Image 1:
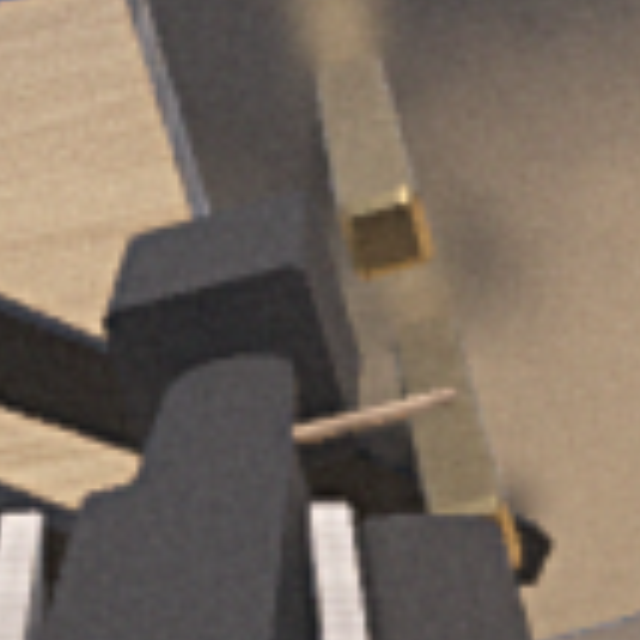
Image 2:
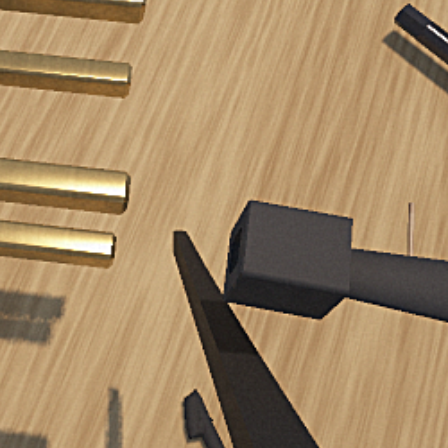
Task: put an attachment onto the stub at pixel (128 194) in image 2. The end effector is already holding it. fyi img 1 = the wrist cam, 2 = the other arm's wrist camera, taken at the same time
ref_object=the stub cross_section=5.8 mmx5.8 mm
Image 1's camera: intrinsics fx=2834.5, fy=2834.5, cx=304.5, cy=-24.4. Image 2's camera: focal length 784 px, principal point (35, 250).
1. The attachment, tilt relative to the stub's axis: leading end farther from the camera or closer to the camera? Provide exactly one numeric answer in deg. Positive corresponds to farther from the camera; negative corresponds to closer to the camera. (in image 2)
+2
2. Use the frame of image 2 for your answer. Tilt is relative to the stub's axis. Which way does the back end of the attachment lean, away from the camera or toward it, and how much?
Toward the camera, 2 degrees.
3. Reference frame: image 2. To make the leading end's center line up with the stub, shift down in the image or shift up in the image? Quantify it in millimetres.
up, 7.0 mm
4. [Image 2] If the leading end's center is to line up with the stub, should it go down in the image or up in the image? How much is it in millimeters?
up, 7.0 mm
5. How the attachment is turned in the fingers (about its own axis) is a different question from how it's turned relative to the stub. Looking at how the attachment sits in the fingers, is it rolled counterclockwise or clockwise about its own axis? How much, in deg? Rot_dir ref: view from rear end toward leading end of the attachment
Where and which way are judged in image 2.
counterclockwise, 15 deg
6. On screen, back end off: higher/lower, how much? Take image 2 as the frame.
Lower, 4°
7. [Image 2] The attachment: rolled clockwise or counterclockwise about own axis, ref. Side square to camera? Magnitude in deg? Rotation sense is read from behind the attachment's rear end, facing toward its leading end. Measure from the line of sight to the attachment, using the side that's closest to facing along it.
clockwise, 25 deg
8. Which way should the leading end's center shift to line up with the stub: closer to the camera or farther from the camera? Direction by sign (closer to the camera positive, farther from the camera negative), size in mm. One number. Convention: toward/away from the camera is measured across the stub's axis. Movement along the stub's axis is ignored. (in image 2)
-7.5
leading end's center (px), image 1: (244, 300)
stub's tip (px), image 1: (387, 237)
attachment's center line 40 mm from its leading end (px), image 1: (197, 565)
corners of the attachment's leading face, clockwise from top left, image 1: (123, 235), (311, 185), (364, 365), (178, 413)
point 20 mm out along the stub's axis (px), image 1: (408, 329)
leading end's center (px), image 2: (235, 251)
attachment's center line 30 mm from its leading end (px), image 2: (437, 289)
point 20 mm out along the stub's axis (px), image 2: (253, 208)
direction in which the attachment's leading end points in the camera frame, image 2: [-0.98, -0.19, 0.08]
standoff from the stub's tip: 16.5 mm
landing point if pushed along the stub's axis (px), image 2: (126, 239)
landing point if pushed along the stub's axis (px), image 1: (240, 226)
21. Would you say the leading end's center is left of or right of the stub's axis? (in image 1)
left
